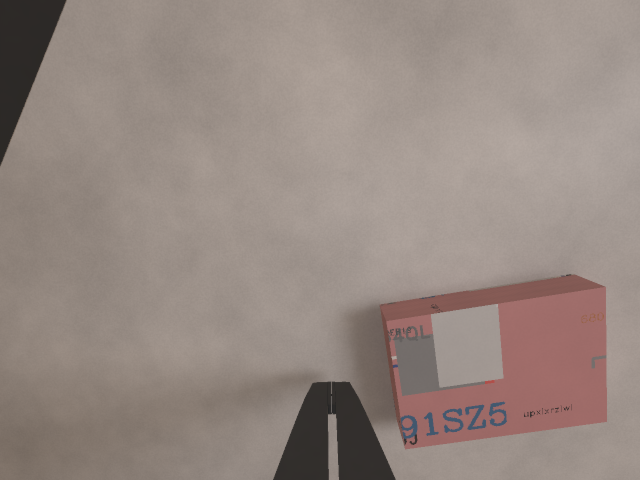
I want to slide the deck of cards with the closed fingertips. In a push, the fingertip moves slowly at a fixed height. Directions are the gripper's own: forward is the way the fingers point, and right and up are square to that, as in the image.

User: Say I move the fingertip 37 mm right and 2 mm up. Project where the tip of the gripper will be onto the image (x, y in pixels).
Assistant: (412, 380)

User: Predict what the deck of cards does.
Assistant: It slides along with almost no turn.

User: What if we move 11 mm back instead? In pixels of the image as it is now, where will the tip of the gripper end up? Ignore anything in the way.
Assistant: (331, 401)
